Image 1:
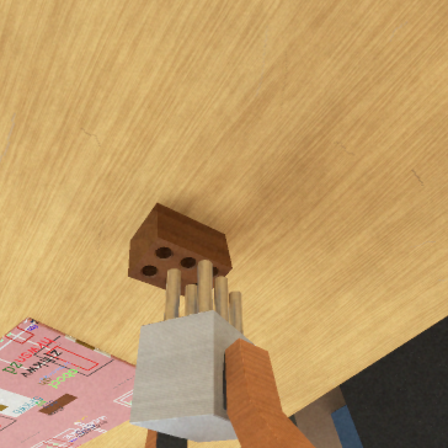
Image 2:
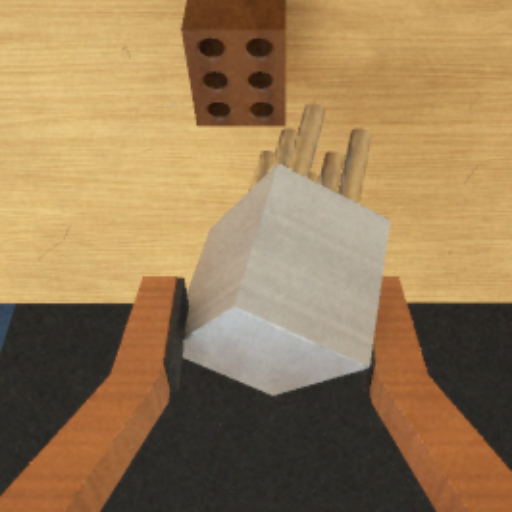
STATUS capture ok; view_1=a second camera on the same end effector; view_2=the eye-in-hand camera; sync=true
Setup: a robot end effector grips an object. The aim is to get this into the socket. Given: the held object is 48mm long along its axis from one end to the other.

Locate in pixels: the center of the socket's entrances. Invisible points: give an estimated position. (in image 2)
(237, 82)
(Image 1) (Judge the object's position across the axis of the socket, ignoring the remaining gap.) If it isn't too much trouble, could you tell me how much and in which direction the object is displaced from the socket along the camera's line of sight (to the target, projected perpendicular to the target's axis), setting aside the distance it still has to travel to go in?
16.8 mm toward the camera
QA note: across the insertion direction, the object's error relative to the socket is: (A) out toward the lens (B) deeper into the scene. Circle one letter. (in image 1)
A
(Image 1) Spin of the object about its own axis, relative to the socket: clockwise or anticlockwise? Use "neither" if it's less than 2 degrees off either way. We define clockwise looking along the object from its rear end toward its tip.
Clockwise
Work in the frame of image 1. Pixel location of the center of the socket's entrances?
(180, 272)
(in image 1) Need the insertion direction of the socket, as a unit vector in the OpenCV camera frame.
[-0.12, -0.66, 0.74]
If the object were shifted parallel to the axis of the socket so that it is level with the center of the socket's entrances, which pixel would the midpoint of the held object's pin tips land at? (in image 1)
(200, 241)
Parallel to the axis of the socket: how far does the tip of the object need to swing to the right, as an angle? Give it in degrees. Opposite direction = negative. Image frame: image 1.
-7
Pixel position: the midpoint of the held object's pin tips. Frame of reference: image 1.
(206, 283)
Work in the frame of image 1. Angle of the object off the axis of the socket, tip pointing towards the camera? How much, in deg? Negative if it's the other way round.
12
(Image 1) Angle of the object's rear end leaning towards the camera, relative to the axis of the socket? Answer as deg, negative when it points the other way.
-12
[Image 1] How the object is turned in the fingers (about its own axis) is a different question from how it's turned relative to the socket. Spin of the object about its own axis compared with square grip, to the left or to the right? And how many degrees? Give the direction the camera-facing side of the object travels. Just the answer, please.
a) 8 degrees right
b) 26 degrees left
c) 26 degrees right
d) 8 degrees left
c
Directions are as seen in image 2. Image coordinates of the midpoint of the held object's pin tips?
(312, 146)
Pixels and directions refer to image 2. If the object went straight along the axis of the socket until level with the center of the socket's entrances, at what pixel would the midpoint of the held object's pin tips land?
(309, 75)
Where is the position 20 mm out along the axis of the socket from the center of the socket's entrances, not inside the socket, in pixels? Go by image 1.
(183, 309)
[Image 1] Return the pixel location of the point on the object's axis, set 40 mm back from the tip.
(204, 401)
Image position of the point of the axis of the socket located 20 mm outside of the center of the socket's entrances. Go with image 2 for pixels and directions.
(233, 143)
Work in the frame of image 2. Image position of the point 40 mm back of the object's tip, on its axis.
(268, 314)
